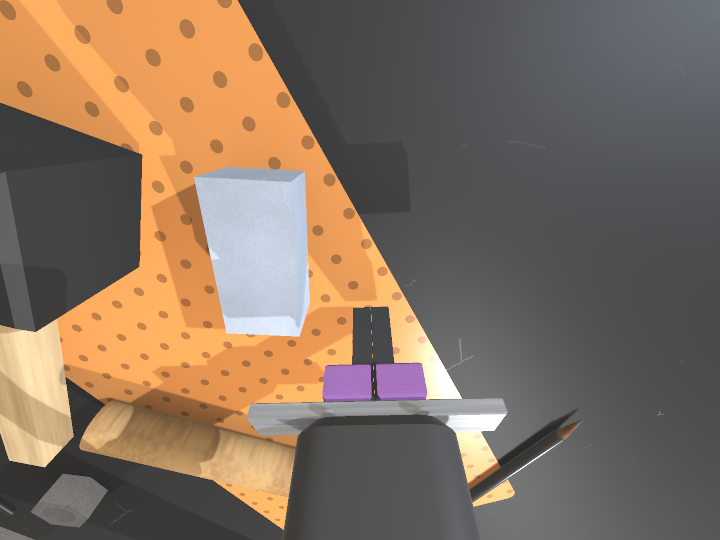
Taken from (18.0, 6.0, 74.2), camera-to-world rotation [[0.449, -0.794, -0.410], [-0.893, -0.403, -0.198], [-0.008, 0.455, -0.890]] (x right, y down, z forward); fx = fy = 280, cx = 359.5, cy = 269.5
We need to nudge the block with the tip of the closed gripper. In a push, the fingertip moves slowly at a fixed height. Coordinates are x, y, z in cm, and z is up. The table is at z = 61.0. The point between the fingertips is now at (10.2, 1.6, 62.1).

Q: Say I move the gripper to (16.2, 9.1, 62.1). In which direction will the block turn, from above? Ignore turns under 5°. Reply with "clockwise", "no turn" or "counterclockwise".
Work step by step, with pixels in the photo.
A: The push goes from (371, 317) to (271, 135).
In the photo, it goes mostly up.
The center of mass is at (264, 254).
The push's line passes right of the center of mass.
Pushing up, right of the center of mass, turns it counterclockwise.
Answer: counterclockwise

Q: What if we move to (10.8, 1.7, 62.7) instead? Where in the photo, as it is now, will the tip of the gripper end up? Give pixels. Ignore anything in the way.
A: (373, 315)
